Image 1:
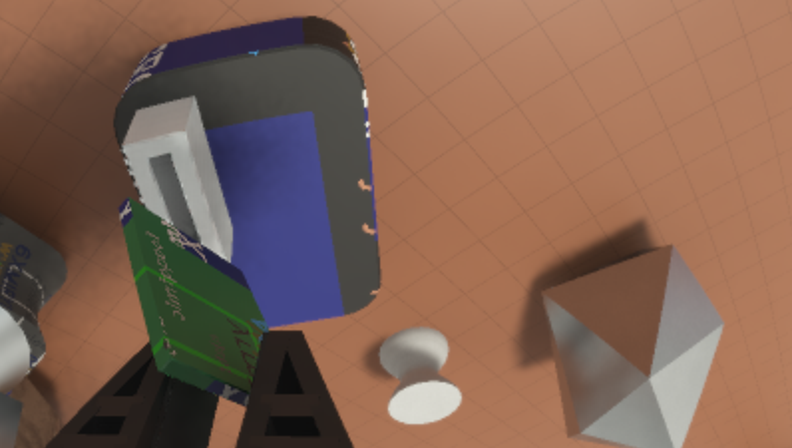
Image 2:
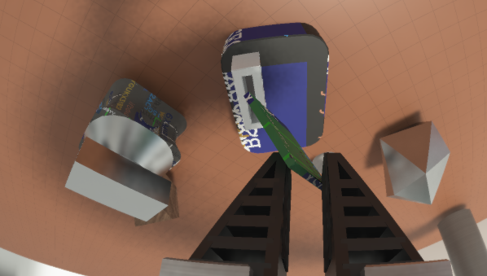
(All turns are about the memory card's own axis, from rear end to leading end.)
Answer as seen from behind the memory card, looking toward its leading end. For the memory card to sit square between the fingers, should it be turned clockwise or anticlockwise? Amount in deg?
clockwise, 29°
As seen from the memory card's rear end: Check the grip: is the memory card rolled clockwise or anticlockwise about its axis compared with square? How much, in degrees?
anticlockwise, 29°
